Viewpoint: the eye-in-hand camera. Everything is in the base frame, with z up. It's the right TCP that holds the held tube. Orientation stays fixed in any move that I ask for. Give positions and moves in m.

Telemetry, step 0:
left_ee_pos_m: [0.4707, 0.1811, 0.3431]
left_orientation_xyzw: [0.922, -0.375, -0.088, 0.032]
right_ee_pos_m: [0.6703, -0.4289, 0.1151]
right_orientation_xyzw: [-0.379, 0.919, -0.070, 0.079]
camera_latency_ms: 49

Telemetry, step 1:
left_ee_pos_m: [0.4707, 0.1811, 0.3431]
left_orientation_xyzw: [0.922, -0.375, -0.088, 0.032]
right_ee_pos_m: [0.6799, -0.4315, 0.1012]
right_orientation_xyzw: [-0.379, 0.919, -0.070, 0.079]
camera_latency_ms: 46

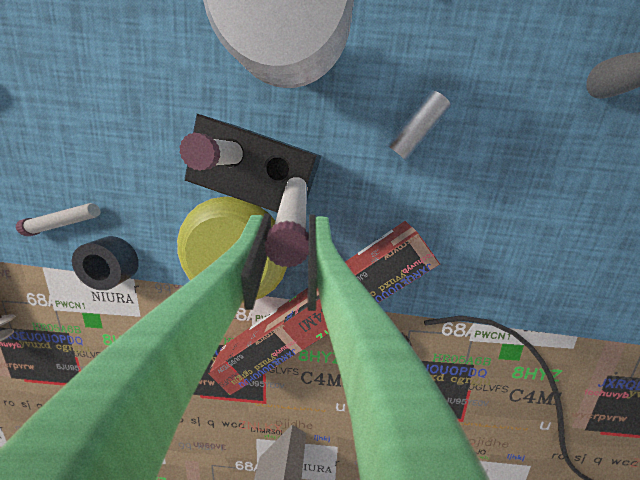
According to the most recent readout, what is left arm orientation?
[0.922, -0.375, -0.088, 0.032]
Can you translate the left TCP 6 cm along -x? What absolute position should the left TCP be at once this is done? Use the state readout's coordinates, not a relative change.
[0.4107, 0.1811, 0.3431]
